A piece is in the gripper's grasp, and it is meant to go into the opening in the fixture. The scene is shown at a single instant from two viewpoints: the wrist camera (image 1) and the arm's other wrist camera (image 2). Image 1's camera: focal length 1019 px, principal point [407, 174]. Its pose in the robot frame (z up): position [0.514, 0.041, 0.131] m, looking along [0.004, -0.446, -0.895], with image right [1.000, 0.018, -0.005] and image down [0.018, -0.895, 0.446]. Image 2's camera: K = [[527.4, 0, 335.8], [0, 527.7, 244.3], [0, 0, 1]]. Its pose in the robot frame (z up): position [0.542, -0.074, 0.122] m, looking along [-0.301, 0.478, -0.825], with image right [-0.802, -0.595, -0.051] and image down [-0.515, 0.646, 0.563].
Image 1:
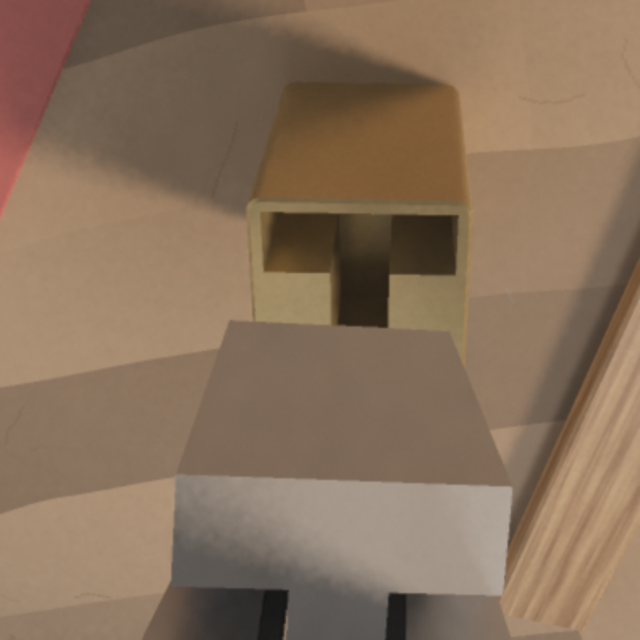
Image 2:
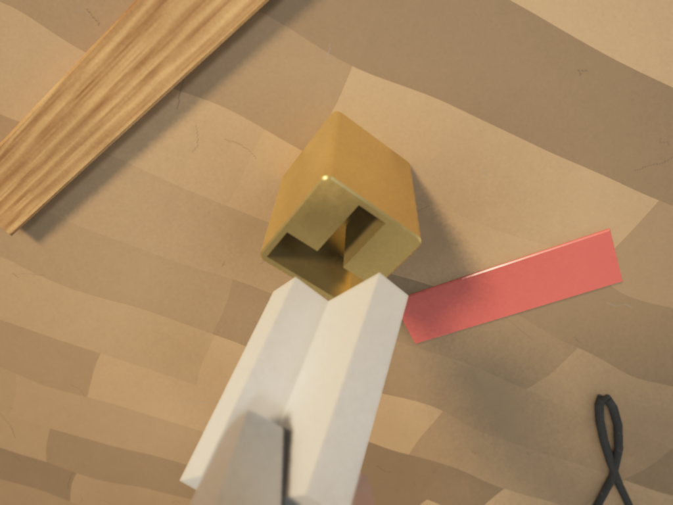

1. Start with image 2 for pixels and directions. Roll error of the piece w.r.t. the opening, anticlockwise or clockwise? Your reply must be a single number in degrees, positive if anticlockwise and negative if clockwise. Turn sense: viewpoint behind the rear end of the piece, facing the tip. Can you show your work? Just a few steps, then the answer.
Across its tip, its midline runs from [305, 270] to [397, 338]
Matched to the opening, that would run from [303, 271] to [399, 337]
So it's rolled about 4° clockwise
=> -4
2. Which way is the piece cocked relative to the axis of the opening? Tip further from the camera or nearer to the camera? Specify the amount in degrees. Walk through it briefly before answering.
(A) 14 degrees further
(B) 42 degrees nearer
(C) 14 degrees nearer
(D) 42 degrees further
If it were straight, the piece would be seen about 41° from end-on
It's seen about 55° from end-on
Its rear end leans 55 - 41 = 14° further from the camera, so its tip points nearer to the camera
=> C
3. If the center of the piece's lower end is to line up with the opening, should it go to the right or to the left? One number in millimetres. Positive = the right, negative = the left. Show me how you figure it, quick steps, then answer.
Tip at [353, 305], opening at [339, 249]
Gap along the axis ≈ 18.8 mm
Pushed straight in, it lands at [355, 244]
Its miss has a component of 15.8 px to the right
Scale that way ≈ 4.95 px/mm
Offset = 15.8 / 4.95 = 3.2 mm
=> -3.2
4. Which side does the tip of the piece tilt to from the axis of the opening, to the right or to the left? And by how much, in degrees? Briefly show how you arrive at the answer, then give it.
Tip at [353, 305]
30 mm back along its center line: [291, 478]
If it were straight, that would be at [347, 464]
The difference has a component of 56.0 px to the left
At about 7.71 px/mm, that's 56.0 / 7.71 = 7.3 mm
Its rear end leans asin(7.3 / 30) = 14° that way, so its tip points to the right
=> right, 14 degrees
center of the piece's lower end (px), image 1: [333, 431]
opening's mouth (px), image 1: [359, 297]
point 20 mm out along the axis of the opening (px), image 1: [349, 413]
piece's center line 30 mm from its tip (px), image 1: [335, 600]
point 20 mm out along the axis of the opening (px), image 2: [333, 316]
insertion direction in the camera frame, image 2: [0.05, -0.56, 0.82]
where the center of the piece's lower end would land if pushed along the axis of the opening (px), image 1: [344, 320]
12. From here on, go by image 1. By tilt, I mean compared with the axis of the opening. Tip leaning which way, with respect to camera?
Away from the camera.
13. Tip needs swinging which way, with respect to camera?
Toward the camera.
